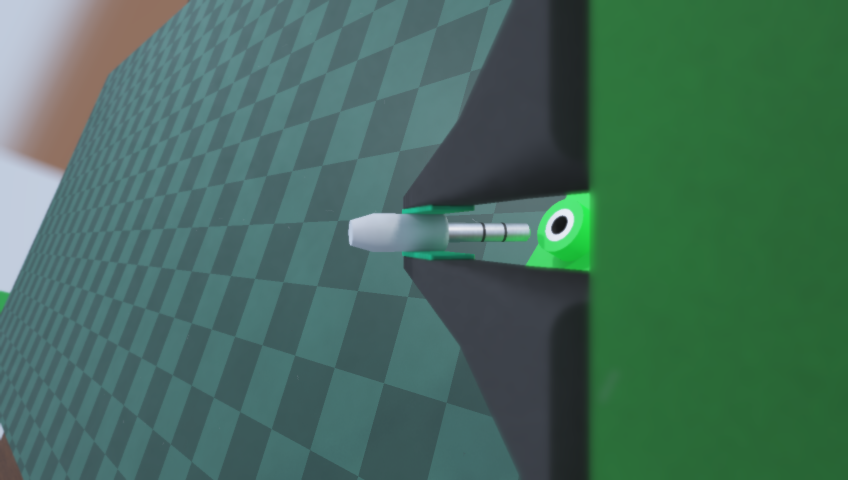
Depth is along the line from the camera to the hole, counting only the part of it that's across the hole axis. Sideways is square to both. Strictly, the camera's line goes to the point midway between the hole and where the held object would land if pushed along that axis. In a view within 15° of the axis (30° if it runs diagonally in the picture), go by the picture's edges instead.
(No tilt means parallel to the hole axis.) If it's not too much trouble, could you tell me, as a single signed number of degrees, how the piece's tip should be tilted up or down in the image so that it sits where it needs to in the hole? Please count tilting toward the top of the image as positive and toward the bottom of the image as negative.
-28°

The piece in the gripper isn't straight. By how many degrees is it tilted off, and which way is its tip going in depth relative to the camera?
7°, tip toward the camera

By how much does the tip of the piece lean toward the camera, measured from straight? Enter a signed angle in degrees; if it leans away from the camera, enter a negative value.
7°

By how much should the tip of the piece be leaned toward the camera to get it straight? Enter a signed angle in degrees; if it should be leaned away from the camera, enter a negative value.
-7°

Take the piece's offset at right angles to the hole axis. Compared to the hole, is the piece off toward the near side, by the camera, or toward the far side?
Toward the far side, 8.0 mm.

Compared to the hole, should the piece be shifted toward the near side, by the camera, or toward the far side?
Toward the near side, 8.0 mm.

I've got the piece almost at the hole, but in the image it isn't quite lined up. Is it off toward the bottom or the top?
bottom
